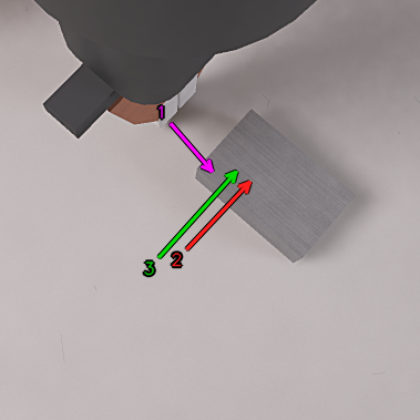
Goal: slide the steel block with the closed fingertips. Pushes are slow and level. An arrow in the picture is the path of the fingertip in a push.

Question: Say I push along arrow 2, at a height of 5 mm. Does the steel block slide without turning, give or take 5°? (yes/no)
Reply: no
